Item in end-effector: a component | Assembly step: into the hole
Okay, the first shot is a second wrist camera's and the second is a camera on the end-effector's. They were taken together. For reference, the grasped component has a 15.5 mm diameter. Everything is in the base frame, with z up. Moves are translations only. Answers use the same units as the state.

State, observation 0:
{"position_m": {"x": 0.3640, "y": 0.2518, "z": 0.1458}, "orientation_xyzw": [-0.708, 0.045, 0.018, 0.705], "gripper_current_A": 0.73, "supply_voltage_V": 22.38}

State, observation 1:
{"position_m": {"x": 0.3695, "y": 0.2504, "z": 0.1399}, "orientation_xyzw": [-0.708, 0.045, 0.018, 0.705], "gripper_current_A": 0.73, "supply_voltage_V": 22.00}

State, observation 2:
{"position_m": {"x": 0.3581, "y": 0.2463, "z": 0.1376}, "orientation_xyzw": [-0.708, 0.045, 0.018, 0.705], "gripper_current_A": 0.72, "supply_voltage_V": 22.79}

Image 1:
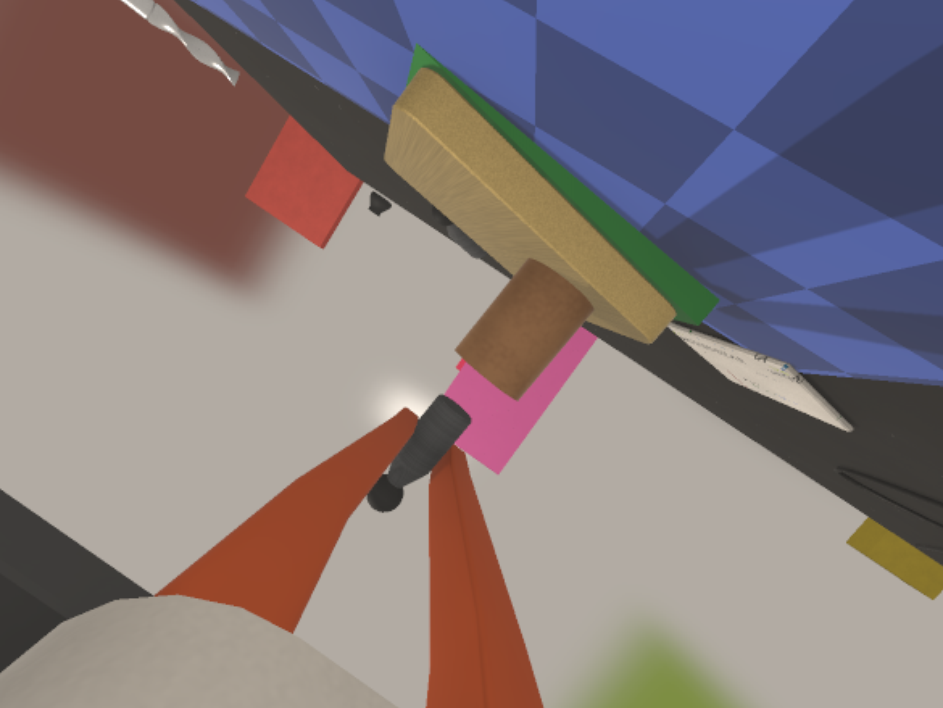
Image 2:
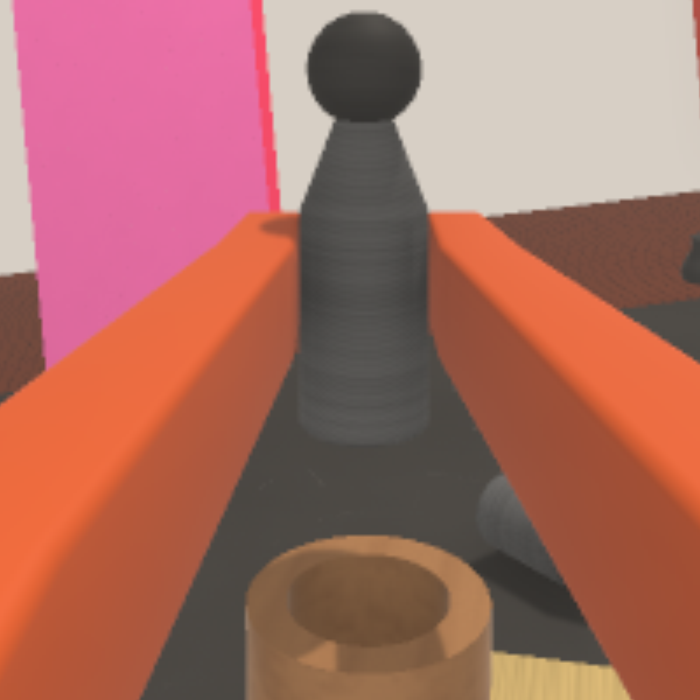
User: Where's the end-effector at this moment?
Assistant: {"x": 0.3581, "y": 0.2463, "z": 0.1376}
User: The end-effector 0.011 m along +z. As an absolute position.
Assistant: {"x": 0.3581, "y": 0.2463, "z": 0.1486}
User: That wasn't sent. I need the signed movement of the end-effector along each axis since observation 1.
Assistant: {"x": -0.0114, "y": -0.0041, "z": -0.0023}
